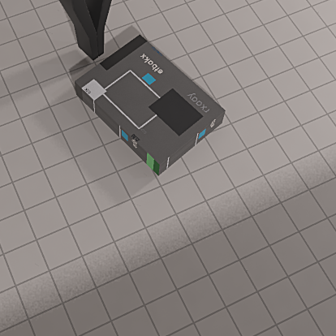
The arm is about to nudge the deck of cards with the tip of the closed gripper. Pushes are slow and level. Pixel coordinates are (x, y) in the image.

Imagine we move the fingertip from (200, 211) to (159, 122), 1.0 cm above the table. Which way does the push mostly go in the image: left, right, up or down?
up

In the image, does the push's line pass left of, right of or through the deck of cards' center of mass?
Through it

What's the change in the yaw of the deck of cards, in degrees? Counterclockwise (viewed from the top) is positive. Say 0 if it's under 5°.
0
